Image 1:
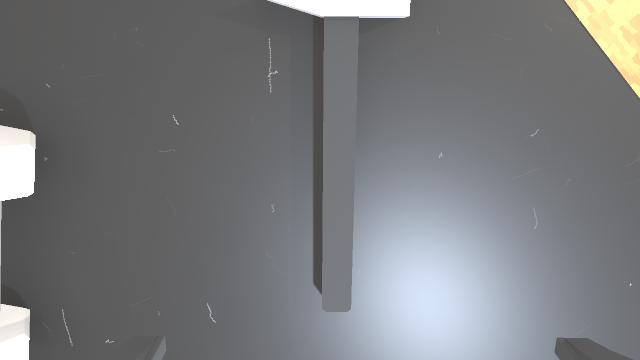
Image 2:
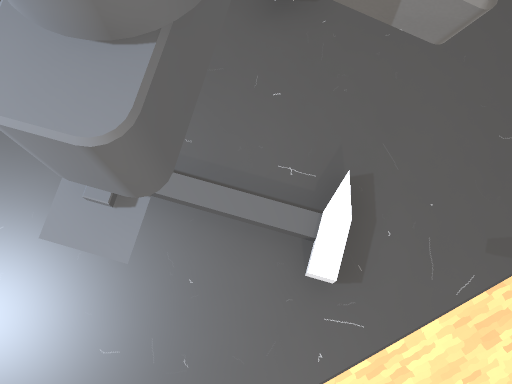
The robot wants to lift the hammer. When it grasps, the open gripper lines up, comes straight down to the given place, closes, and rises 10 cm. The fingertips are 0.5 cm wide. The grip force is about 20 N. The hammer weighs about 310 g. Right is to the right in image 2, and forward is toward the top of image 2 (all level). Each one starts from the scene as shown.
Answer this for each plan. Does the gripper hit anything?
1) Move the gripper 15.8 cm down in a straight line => No.
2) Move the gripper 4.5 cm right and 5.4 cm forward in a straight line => No.
